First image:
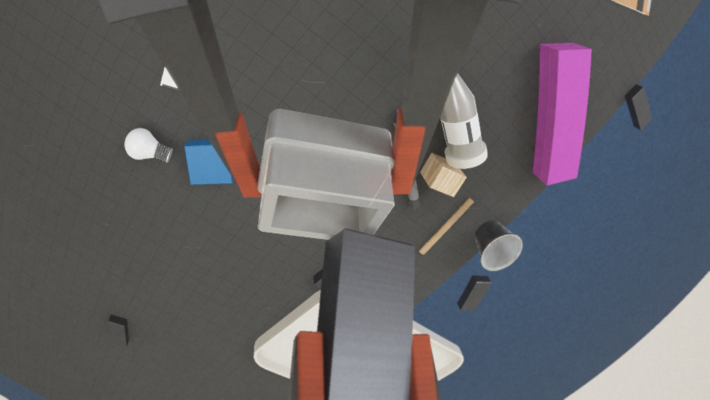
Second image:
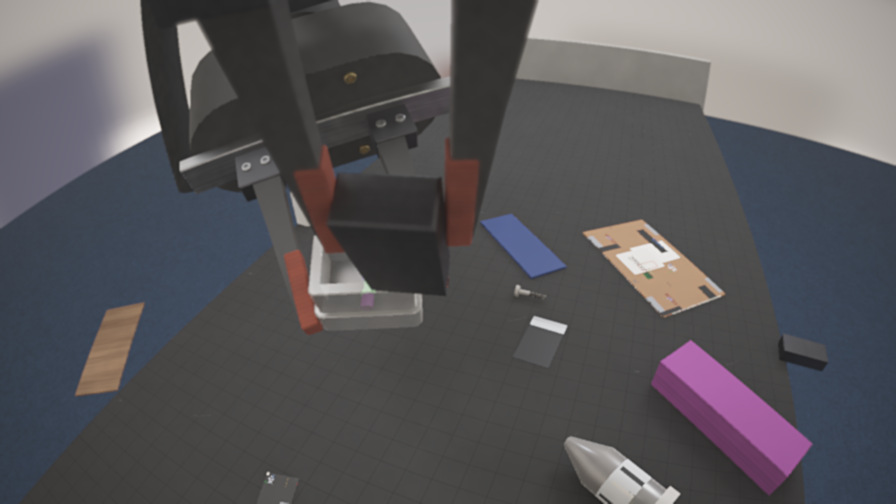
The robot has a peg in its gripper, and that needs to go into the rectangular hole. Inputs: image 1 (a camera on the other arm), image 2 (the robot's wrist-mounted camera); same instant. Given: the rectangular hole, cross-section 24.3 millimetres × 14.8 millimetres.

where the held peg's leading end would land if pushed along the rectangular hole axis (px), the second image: [411, 276]
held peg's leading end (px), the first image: [370, 241]
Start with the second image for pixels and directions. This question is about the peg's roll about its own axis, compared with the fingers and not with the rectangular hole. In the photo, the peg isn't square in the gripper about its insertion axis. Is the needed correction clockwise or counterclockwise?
Counterclockwise
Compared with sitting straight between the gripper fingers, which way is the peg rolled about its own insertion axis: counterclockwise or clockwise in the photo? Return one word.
clockwise
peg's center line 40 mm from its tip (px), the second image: [388, 212]
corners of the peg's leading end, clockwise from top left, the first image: [329, 239], [345, 228], [411, 244], [391, 253]
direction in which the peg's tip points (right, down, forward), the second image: [0.04, 0.36, 0.93]
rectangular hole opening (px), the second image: [360, 260]
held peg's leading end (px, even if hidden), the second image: [410, 274]
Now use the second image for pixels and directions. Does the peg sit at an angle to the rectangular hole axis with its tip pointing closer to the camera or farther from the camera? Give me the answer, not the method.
farther
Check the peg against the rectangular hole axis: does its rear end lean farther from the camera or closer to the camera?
closer
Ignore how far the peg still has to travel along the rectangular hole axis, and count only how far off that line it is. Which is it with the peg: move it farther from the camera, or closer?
Move it farther from the camera, 9.0 mm.
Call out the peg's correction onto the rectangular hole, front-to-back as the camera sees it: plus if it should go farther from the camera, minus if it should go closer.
+9.0 mm
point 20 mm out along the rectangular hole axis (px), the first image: [322, 294]
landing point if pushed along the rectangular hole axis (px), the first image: [369, 237]
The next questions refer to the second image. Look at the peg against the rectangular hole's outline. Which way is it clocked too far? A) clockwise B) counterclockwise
A
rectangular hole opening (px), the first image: [322, 218]
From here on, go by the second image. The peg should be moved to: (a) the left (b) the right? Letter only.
a
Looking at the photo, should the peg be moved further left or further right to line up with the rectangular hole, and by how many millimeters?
Further left, 13.4 mm
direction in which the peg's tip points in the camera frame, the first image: [0.07, -0.90, 0.43]
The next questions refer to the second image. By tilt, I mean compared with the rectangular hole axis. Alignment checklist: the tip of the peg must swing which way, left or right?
left
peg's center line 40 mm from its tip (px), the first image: [360, 392]
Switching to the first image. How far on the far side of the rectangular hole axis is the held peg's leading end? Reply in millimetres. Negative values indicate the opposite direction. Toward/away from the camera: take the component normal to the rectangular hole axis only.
+10.5
